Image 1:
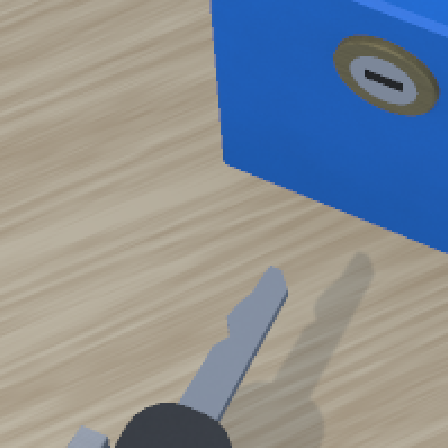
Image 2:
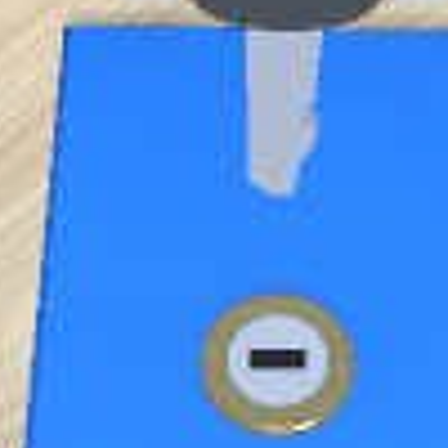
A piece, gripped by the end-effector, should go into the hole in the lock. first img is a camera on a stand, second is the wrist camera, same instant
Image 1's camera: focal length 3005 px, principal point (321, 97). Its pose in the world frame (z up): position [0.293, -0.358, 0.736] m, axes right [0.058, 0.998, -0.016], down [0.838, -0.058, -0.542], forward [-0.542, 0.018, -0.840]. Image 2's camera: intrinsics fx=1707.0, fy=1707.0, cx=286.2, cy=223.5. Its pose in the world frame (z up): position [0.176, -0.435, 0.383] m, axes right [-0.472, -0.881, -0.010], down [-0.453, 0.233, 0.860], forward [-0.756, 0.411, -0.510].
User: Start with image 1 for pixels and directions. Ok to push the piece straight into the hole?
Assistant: Yes. It's lined up and straight, so guide it straight in.

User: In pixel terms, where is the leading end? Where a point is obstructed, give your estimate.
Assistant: (276, 271)

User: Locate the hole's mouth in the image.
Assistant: (383, 80)

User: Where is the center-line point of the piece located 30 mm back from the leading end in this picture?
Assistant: (198, 412)

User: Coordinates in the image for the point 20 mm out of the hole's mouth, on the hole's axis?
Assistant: (335, 166)

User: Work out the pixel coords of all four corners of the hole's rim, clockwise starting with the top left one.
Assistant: (364, 68), (403, 83), (403, 92), (364, 77)

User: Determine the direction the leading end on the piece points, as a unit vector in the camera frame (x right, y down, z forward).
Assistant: [0.43, -0.76, 0.48]

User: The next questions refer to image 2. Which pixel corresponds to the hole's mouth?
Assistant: (277, 359)

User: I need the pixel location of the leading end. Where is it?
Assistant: (282, 185)

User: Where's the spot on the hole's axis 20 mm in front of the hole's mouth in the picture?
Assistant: (279, 287)

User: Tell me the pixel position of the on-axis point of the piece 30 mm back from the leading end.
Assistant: (284, 19)

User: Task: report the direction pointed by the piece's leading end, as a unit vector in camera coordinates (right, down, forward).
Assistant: [-0.01, 0.51, 0.86]

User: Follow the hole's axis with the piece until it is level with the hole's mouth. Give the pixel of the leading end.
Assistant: (278, 360)

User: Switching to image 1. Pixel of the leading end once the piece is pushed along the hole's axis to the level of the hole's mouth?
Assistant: (383, 80)

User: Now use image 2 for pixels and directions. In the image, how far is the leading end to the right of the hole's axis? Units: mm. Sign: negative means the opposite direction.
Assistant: 0

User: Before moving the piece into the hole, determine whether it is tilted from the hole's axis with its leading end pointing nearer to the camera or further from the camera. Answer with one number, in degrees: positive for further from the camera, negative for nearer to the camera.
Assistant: 0
